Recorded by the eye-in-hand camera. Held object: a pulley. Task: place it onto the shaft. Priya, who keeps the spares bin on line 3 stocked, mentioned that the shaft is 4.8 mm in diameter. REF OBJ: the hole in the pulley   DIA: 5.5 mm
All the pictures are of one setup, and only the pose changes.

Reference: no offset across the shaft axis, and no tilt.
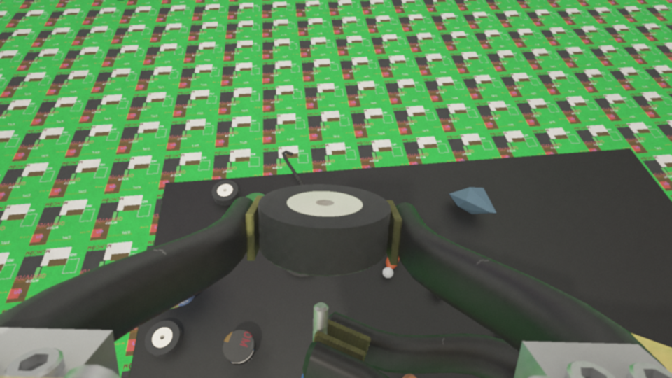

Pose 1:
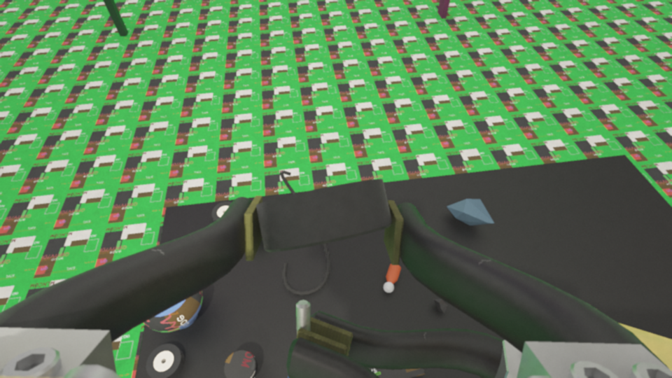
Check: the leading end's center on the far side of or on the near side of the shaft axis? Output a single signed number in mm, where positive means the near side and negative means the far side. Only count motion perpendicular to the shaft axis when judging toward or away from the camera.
8

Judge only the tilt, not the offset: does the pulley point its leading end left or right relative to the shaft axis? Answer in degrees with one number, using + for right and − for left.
11

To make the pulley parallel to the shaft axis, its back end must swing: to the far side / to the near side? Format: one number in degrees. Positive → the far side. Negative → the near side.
-18
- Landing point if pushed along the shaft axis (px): (329, 314)
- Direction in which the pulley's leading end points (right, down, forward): [0.20, 0.98, -0.06]
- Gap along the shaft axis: 26 mm

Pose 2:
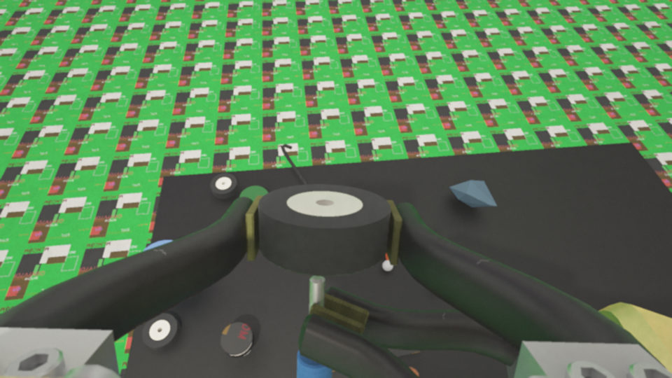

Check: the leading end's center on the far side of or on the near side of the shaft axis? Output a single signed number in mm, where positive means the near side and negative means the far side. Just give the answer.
-1

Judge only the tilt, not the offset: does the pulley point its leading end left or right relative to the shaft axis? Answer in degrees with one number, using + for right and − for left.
0

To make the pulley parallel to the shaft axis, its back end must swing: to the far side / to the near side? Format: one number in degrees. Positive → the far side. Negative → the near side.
0
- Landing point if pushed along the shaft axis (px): (322, 275)
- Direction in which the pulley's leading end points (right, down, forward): [-0.04, 0.95, 0.30]
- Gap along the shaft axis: 11 mm

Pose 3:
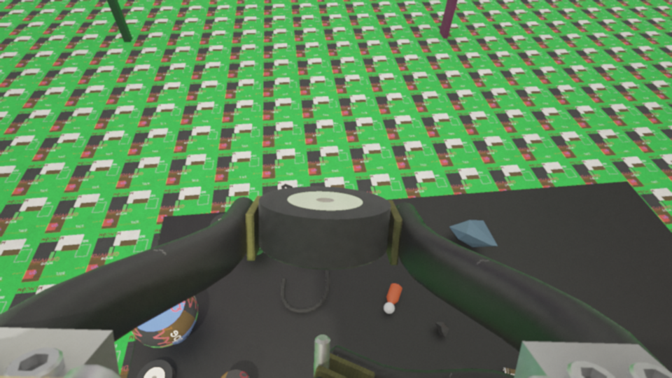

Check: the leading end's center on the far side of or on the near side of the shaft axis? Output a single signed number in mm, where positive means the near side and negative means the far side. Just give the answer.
-4

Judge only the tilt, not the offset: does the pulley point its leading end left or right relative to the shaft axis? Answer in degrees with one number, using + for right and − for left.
0

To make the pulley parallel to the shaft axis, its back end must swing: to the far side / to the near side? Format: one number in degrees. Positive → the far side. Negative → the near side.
1
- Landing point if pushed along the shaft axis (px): (320, 330)
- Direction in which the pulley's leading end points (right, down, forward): [-0.05, 0.98, 0.22]
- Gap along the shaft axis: 29 mm

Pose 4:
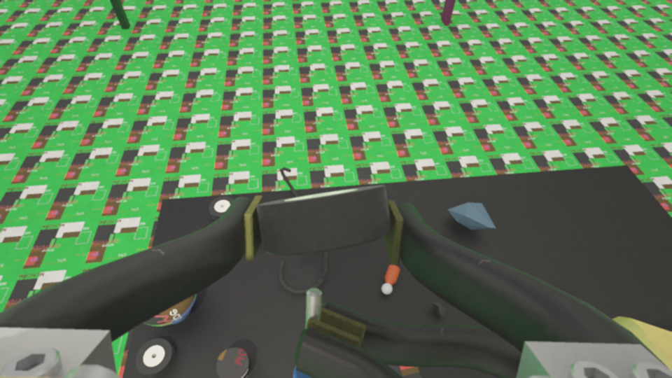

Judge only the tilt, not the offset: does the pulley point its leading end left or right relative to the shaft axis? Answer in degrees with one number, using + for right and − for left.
11

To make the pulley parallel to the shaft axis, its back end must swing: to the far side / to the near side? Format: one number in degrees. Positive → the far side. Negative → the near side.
-12
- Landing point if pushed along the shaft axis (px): (326, 290)
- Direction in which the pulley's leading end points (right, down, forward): [0.15, 0.99, 0.03]
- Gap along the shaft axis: 17 mm
